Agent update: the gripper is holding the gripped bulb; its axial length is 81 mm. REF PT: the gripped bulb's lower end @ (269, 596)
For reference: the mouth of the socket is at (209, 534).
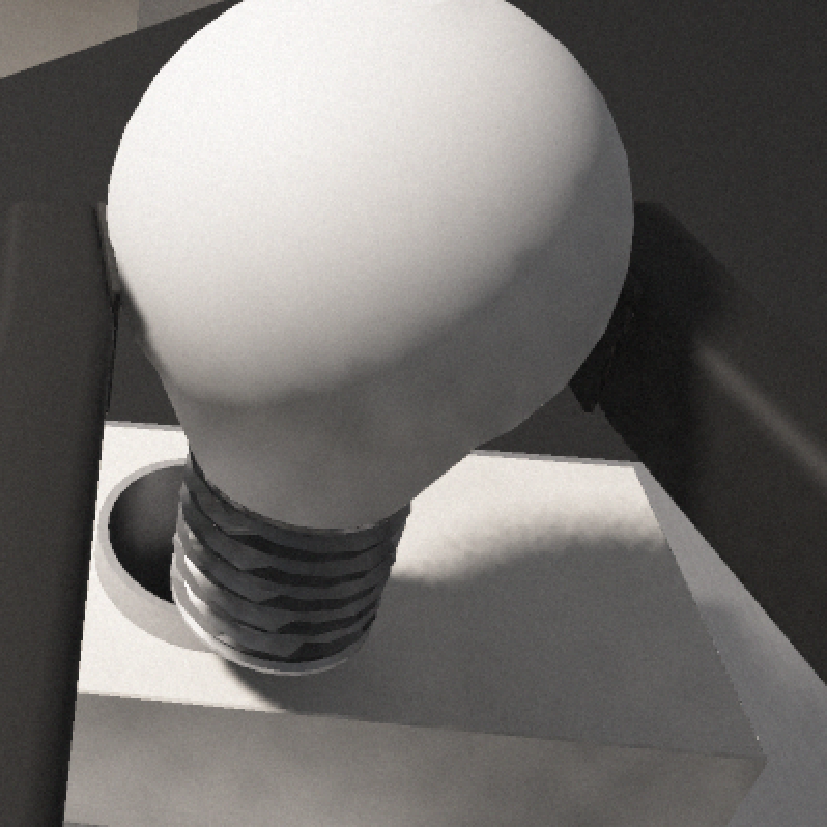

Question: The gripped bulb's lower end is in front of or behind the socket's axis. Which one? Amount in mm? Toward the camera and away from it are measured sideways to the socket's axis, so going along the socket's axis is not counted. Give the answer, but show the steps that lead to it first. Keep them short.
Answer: Lower end at (269, 596), socket at (209, 534)
Gap along the axis ≈ 1.1 mm
Pushed straight in, it lands at (268, 602)
Its miss has a component of 51.5 px toward the viewer
Scale that way ≈ 5.66 px/mm
Offset = 51.5 / 5.66 = 9.1 mm
=> In front, 9.1 mm
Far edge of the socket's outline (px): (225, 467)
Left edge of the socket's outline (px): (110, 511)
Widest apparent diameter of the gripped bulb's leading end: 195 px
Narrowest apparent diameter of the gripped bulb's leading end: 139 px
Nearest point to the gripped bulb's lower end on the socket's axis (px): (210, 529)
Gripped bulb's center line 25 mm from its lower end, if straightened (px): (302, 451)
